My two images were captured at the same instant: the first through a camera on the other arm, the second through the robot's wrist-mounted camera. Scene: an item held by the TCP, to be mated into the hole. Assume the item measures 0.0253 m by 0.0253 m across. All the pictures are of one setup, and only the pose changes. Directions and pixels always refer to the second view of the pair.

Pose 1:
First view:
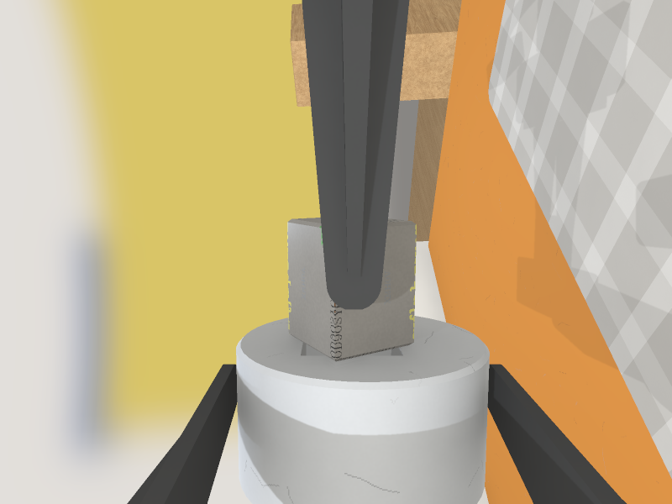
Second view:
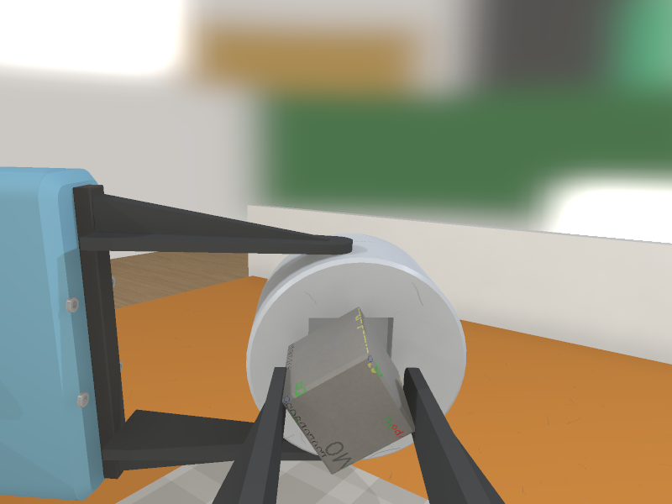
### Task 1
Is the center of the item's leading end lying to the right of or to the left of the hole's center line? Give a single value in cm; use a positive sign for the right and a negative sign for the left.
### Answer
-0.2
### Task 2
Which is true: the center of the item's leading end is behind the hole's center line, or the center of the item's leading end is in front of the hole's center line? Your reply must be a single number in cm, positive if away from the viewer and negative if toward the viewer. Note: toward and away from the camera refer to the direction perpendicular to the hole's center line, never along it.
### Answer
-0.1
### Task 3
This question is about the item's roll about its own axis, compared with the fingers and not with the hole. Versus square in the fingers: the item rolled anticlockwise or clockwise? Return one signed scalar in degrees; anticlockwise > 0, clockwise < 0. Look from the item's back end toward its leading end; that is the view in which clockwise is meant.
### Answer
32
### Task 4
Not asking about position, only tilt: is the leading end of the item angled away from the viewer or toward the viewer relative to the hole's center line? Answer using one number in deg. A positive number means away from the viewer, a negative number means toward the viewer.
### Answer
0
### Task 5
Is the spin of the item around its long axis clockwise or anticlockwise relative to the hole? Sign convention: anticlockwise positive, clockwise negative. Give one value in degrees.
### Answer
32

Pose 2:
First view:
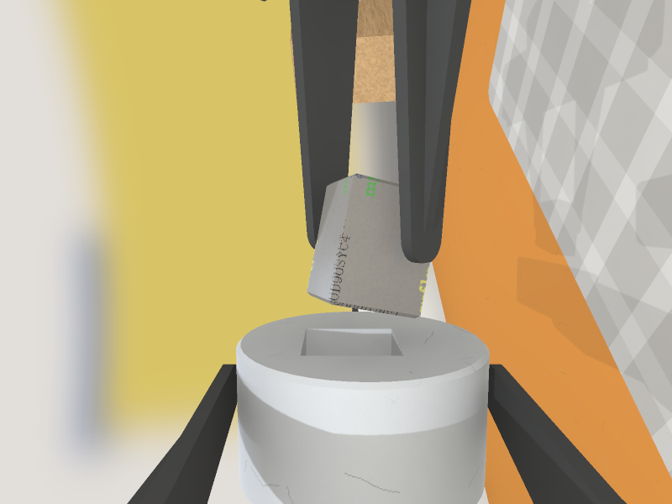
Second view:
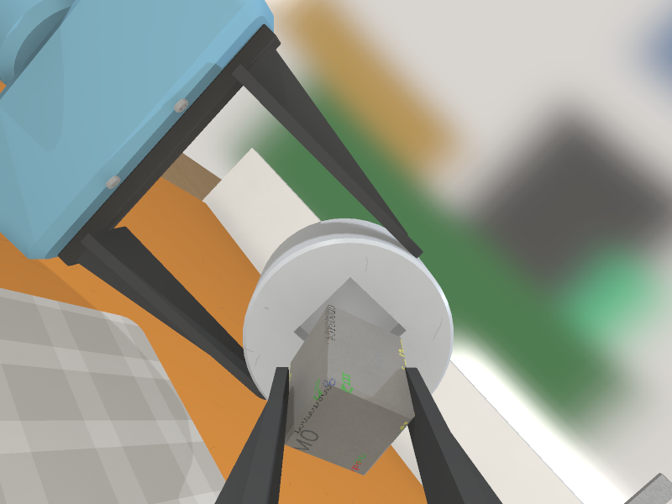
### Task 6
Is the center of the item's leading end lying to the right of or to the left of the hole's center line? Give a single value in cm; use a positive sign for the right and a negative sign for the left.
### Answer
-0.2
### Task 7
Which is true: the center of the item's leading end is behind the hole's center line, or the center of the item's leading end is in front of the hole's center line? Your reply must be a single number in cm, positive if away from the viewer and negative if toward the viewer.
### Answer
0.1
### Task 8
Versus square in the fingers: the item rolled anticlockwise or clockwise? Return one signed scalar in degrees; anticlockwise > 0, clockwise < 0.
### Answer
-28
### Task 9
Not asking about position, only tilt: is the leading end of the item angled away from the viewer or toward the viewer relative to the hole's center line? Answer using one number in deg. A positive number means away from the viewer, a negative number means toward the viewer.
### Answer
-13
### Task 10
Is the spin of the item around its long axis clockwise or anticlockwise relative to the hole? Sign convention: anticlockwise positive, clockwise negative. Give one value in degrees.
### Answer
16
